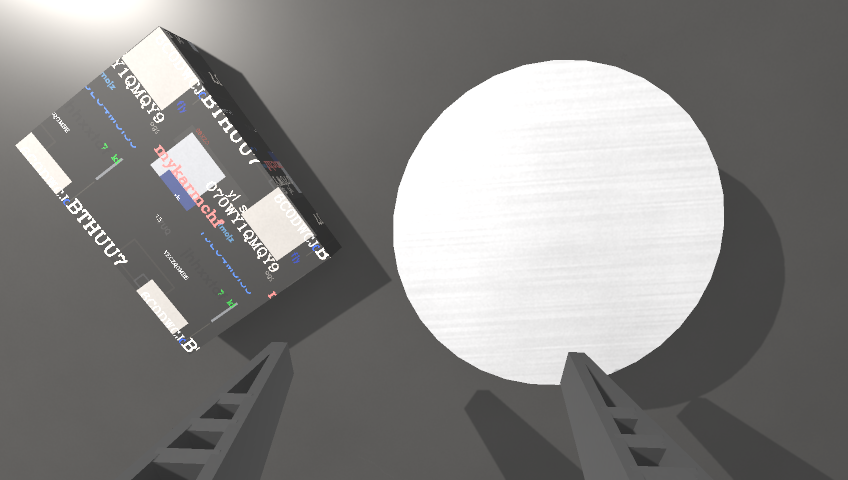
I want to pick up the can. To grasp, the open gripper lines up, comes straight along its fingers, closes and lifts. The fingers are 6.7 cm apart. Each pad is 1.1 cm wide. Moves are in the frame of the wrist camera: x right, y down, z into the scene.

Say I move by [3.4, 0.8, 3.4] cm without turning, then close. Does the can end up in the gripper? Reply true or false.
false

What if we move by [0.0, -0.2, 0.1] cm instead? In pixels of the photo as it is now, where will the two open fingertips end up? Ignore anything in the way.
[292, 351] and [562, 360]

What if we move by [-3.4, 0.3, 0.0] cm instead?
[152, 370] and [424, 380]
